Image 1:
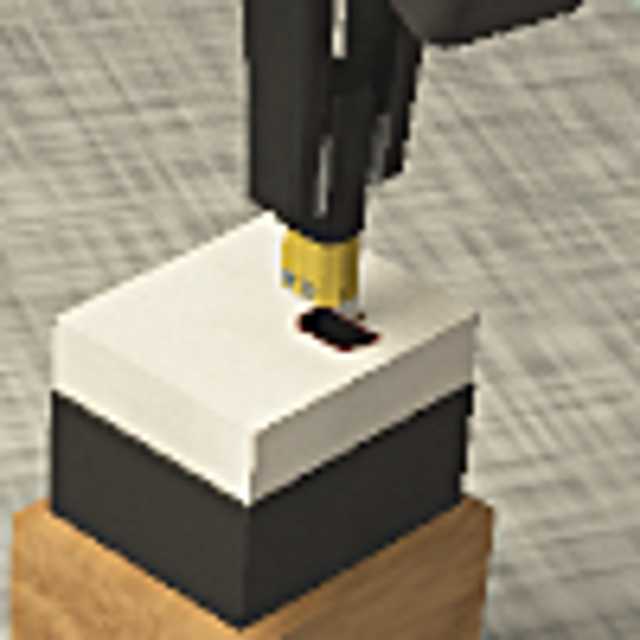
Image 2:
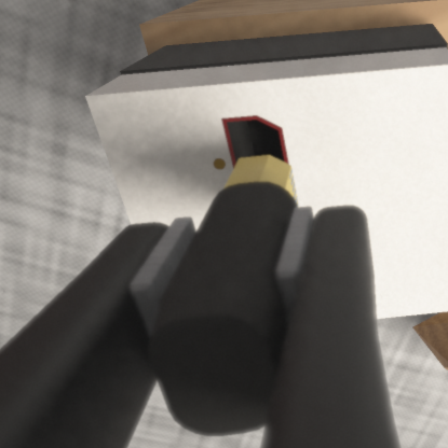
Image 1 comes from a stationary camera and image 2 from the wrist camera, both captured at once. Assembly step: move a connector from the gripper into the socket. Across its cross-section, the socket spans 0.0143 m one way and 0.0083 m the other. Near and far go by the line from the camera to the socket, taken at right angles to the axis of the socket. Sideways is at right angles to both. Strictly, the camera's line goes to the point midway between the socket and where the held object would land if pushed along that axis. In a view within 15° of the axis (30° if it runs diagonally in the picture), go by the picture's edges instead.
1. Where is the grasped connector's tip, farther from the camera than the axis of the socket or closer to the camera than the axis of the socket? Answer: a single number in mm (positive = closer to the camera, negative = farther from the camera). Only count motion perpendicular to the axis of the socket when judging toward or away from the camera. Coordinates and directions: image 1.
0

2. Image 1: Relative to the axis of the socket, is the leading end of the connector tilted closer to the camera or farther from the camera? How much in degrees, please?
farther, 2°

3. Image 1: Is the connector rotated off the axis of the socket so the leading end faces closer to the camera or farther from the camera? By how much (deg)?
farther, 2°

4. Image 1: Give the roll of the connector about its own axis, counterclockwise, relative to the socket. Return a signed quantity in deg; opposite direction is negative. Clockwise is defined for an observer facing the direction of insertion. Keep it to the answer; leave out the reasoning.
0

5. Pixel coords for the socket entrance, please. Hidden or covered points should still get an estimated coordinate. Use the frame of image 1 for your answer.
[334, 330]

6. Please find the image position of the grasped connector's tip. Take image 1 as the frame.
[314, 289]

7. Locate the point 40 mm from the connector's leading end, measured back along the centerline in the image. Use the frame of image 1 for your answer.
[328, 96]

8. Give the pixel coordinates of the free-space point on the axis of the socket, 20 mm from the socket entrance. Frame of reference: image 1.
[342, 235]

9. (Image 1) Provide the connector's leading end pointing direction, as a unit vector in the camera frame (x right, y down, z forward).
[-0.03, 0.76, 0.65]

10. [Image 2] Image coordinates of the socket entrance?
[260, 159]

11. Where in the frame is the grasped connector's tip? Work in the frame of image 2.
[272, 195]

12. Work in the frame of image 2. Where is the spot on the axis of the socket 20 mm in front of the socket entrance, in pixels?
[237, 209]

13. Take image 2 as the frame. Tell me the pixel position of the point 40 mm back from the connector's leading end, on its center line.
[226, 349]

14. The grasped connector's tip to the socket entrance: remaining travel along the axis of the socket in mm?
8 mm

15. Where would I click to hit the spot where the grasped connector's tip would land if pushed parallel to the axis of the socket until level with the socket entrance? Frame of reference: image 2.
[279, 175]

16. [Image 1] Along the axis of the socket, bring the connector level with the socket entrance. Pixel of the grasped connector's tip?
[311, 328]

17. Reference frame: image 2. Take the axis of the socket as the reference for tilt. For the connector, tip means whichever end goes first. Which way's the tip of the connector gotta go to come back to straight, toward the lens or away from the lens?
Toward

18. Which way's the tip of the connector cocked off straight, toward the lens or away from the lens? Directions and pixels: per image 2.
Away
